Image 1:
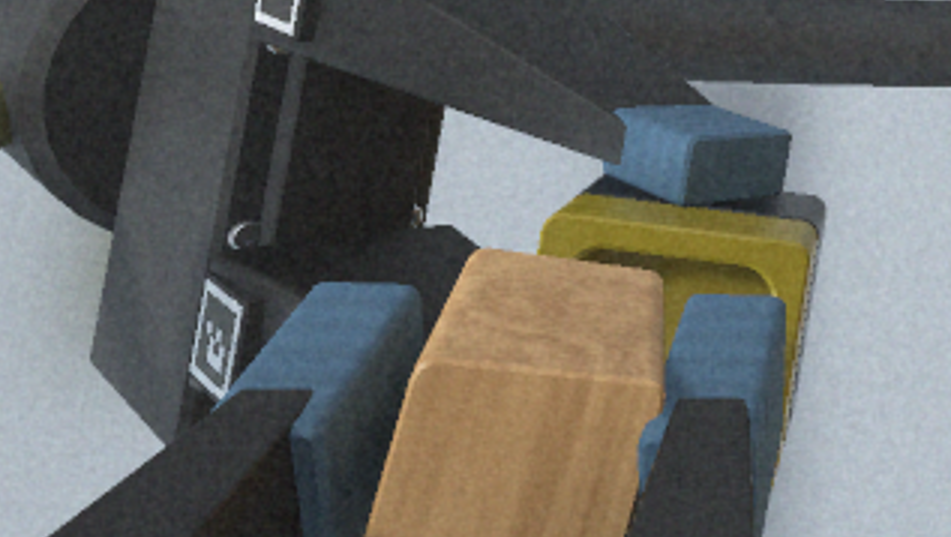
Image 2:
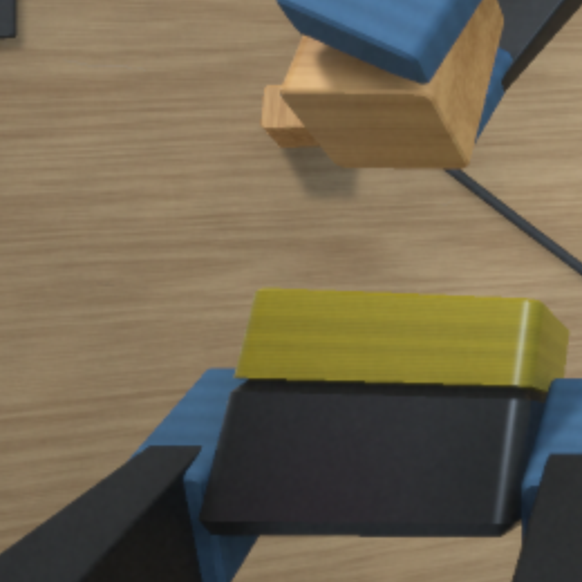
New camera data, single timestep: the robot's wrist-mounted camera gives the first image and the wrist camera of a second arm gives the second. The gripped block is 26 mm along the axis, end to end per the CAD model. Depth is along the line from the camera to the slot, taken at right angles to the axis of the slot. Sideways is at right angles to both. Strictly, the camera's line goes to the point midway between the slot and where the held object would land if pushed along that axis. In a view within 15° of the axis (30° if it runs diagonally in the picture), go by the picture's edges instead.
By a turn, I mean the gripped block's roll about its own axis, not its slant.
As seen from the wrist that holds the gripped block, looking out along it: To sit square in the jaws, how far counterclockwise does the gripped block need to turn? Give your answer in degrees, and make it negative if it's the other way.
11
